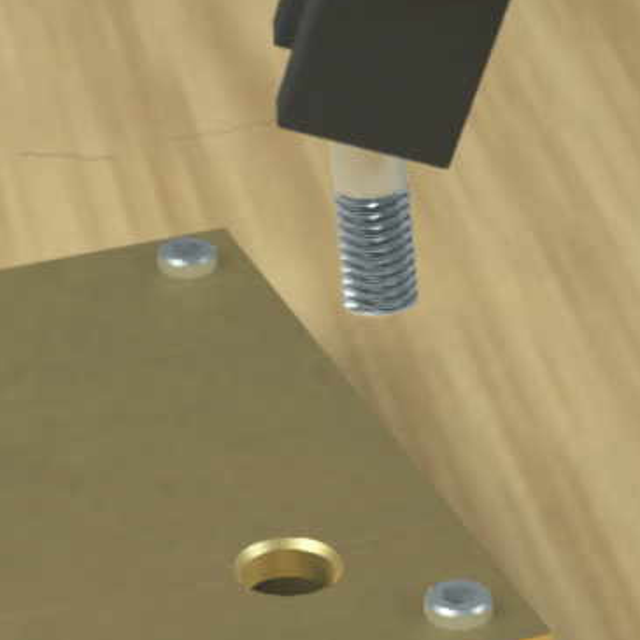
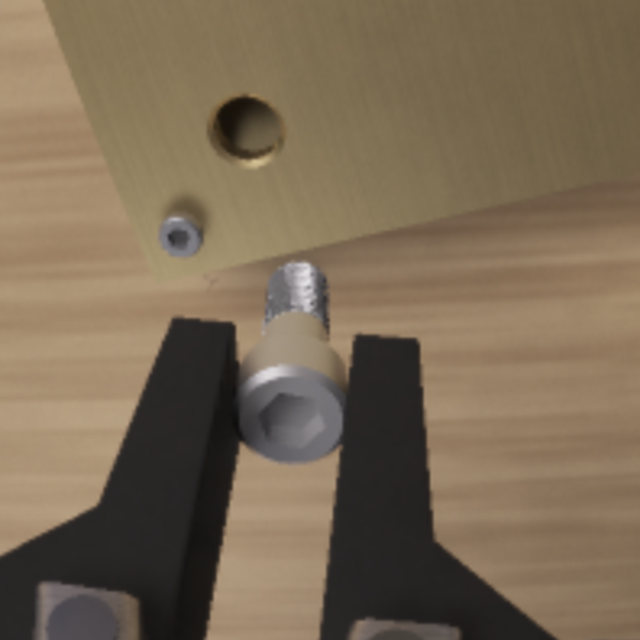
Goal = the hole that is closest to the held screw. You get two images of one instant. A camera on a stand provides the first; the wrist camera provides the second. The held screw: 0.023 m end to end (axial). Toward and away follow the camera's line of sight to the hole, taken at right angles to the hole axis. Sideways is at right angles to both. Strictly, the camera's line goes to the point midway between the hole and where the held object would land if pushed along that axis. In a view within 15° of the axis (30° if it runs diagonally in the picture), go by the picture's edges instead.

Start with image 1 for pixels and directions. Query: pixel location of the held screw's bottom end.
(381,303)

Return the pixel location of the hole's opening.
(288,566)

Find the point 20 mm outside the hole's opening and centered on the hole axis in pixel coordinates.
(284,343)

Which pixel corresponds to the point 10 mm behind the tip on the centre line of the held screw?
(371,185)

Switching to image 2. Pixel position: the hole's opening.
(246,130)

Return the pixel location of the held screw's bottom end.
(298,288)

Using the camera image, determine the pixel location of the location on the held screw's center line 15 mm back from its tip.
(293,369)

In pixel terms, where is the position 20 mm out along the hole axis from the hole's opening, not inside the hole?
(208,214)

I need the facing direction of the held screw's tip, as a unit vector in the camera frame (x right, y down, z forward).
[-0.10, -0.41, 0.91]

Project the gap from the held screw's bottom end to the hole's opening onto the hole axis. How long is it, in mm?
18.7 mm

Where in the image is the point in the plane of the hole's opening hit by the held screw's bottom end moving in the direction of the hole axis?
(320,201)

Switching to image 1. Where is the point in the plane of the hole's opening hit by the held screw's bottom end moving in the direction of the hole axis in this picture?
(382,509)

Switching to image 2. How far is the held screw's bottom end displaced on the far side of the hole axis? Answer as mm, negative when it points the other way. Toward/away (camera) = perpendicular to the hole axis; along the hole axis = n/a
5.1

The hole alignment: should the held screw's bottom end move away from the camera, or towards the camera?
Towards

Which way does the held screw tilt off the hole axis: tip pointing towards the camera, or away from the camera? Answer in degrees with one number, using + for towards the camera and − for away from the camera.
-6

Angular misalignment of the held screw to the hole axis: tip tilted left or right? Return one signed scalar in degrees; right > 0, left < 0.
-4

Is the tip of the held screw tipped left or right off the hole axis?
Left

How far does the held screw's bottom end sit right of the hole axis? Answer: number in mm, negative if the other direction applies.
10.1

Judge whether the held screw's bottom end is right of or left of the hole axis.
Right

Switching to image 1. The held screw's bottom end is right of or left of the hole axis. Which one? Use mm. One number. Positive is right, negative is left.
7.5

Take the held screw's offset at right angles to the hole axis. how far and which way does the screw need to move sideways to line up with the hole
7.5 mm left
